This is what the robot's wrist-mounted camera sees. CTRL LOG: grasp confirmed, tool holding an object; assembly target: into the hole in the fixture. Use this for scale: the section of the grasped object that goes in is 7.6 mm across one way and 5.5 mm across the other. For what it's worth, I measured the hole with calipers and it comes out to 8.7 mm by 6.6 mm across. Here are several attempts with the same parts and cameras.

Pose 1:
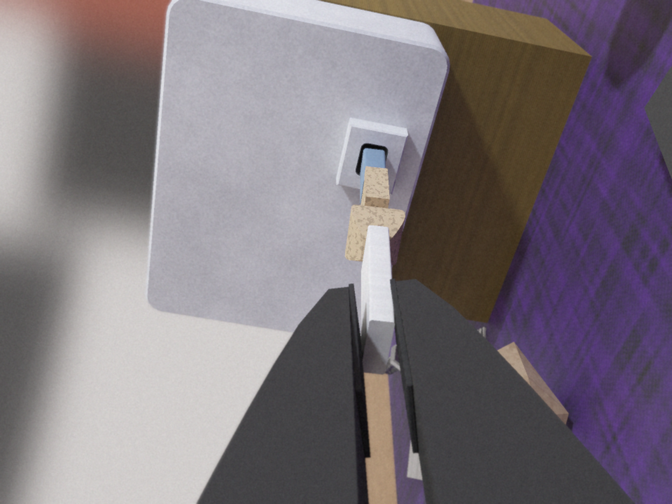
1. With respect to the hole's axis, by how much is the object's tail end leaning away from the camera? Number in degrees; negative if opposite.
+1
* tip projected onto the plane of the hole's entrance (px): (372, 161)
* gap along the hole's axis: 0 mm

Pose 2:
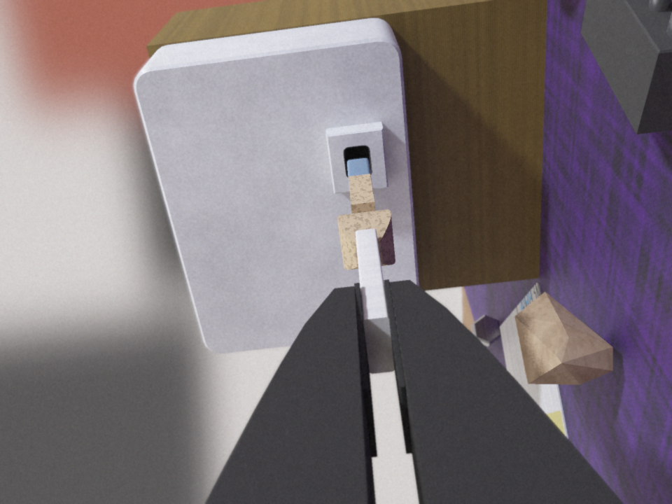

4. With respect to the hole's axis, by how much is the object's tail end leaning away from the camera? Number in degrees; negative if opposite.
0
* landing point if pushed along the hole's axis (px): (357, 162)
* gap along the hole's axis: 6 mm
